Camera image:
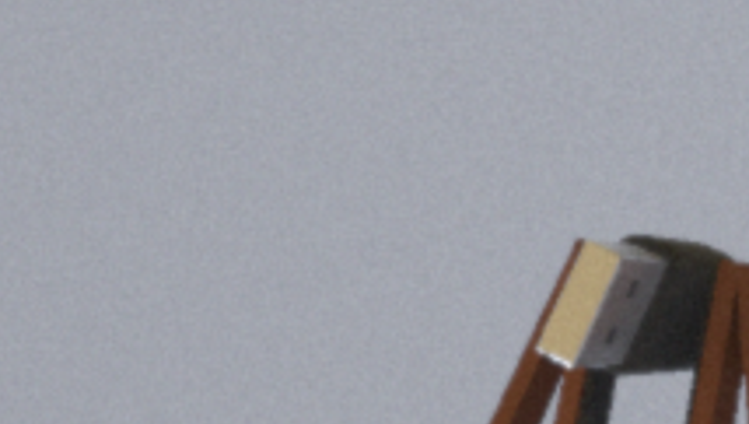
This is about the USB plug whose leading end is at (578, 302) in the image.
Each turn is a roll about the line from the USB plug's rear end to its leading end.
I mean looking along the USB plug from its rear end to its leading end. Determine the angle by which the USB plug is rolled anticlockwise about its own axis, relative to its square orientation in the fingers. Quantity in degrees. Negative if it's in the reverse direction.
16
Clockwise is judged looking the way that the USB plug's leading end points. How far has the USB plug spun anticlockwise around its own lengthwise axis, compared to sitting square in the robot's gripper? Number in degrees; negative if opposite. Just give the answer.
16
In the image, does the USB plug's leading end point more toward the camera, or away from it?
toward
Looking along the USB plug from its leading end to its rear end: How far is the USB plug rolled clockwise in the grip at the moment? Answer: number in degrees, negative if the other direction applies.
16
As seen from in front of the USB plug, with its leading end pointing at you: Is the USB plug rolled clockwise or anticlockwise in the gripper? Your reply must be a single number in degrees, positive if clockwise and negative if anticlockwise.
16
